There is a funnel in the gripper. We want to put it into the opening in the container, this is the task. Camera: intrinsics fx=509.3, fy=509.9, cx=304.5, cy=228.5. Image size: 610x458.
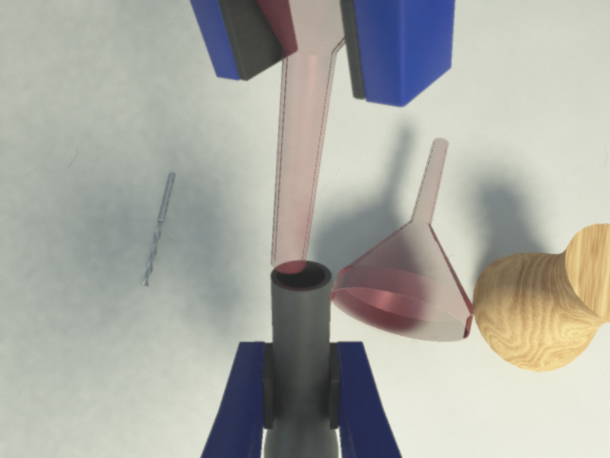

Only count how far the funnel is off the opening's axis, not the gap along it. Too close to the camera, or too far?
Too far.
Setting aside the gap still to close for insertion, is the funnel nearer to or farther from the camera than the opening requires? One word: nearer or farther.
farther
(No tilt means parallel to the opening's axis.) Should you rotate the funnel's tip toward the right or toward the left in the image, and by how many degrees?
Toward the right, 6°
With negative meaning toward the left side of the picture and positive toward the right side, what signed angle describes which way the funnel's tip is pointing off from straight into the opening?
-6°
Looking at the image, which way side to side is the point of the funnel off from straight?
Left
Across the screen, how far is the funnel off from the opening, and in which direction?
3.0 mm to the left
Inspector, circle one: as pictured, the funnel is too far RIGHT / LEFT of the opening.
Left
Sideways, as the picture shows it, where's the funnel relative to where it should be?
Too far left
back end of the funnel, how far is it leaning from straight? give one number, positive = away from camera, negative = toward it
-5°
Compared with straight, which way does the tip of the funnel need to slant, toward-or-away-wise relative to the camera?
Toward the camera
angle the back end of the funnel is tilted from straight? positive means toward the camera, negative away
+5°
